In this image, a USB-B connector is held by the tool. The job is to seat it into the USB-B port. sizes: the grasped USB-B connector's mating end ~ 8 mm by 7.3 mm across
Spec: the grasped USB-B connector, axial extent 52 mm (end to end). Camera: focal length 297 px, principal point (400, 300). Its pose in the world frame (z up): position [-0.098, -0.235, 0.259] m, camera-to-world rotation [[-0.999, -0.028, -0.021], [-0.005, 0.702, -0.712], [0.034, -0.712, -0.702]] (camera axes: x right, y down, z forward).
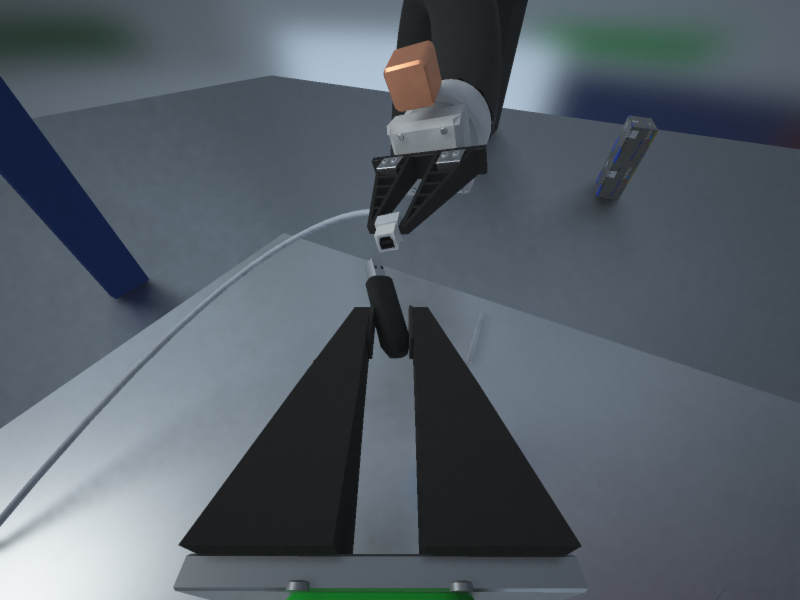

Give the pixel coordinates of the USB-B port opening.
(386, 242)
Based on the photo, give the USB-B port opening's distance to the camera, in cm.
17.9 cm
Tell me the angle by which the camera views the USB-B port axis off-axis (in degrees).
30
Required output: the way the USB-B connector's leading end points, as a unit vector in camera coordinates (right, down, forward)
[-0.25, -0.83, 0.50]
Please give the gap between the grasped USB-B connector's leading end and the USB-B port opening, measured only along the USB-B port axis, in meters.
0.0255
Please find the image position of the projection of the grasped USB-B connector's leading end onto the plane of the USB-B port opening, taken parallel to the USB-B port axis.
(380, 239)
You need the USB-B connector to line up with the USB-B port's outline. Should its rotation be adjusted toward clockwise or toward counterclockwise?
It should be adjusted toward counterclockwise.
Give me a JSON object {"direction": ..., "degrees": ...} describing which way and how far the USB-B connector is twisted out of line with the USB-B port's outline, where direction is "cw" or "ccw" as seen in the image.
{"direction": "cw", "degrees": 39}
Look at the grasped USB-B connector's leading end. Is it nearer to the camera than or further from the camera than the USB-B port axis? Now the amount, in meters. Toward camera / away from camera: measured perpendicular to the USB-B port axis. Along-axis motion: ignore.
0.0009 m nearer
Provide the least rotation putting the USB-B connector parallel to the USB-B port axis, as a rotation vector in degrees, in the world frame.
[18, 0, -21]
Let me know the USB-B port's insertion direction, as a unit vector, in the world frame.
[-0.09, -0.99, -0.08]
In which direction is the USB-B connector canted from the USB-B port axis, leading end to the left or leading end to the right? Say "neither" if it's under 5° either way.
left
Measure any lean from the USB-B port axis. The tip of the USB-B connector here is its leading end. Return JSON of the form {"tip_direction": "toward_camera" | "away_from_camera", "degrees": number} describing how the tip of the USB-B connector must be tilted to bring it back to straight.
{"tip_direction": "away_from_camera", "degrees": 13}
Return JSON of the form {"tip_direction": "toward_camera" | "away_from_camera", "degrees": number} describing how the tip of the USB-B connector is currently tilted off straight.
{"tip_direction": "toward_camera", "degrees": 13}
